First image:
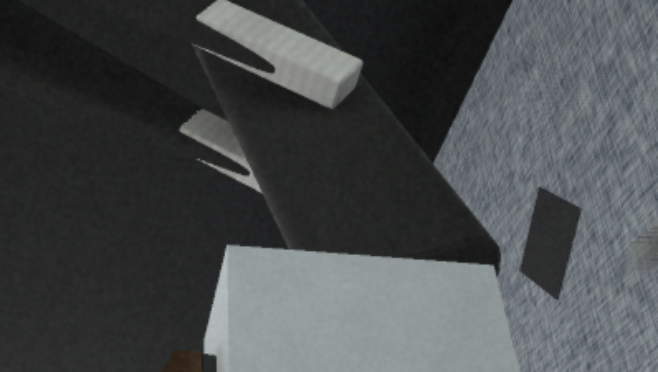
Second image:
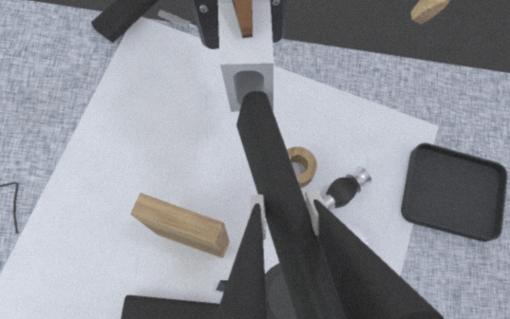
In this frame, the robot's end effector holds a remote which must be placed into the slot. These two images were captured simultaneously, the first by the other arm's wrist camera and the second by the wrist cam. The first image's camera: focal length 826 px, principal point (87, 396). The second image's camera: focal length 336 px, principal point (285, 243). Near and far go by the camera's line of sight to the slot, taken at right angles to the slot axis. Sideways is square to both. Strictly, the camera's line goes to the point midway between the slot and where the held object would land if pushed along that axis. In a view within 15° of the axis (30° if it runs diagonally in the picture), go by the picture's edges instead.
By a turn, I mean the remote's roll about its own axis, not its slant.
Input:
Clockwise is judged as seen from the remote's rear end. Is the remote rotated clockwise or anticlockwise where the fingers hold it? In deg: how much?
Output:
17.4° clockwise
